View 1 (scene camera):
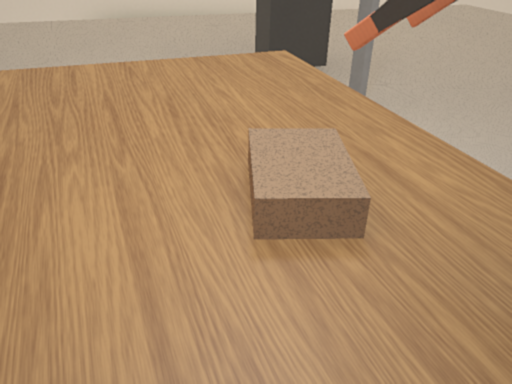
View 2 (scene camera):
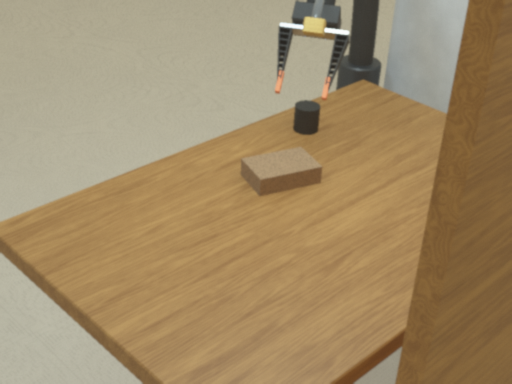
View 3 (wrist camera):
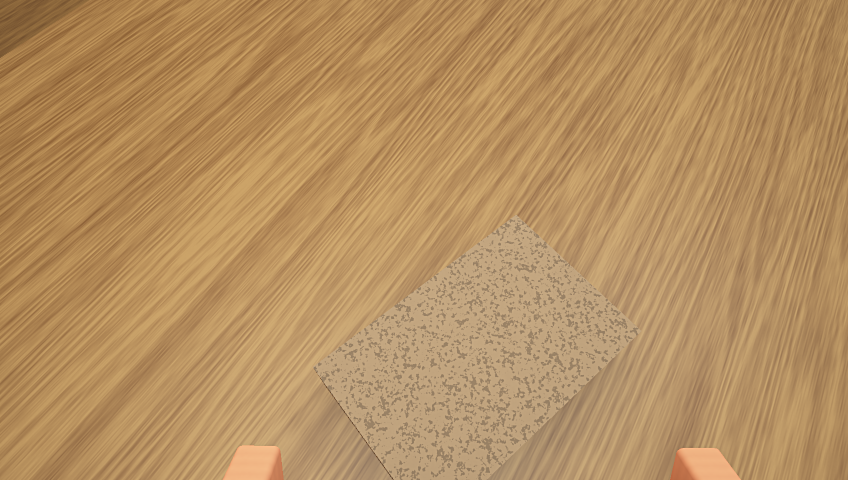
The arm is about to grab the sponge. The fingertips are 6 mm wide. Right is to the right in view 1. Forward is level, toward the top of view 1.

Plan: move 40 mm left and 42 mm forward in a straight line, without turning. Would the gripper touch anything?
No.
